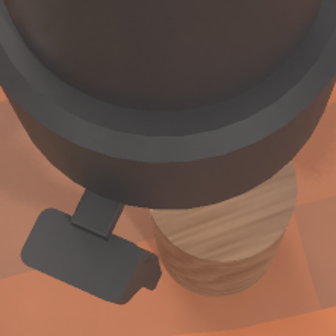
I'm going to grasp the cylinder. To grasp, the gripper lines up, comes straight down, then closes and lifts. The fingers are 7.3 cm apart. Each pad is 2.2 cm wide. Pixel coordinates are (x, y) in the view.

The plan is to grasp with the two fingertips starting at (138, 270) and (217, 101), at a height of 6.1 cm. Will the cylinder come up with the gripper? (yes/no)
yes
